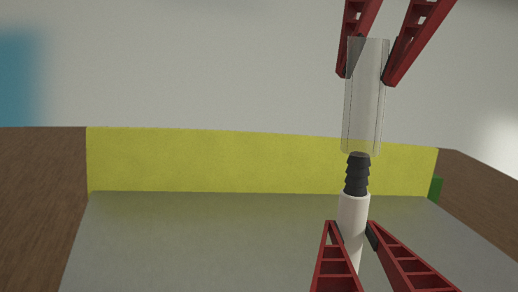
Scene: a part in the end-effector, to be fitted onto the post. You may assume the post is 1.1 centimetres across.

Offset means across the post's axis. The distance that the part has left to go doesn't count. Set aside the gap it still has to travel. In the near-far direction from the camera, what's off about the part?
It's too near the camera.
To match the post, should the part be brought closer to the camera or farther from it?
Farther
